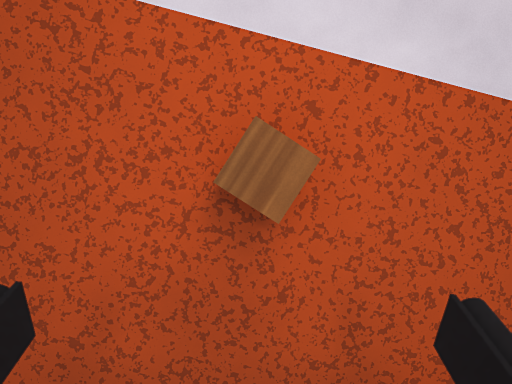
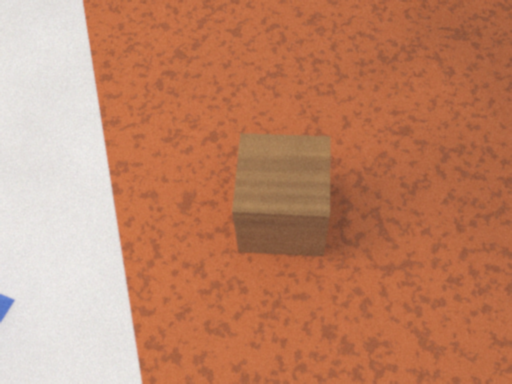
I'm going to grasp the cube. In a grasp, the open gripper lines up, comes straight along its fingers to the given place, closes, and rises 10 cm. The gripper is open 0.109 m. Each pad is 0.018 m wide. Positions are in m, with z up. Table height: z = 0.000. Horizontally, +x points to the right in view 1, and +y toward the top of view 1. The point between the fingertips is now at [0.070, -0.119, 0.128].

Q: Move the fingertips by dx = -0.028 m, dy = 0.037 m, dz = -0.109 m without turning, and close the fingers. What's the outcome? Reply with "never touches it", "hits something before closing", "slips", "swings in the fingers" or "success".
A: hits something before closing
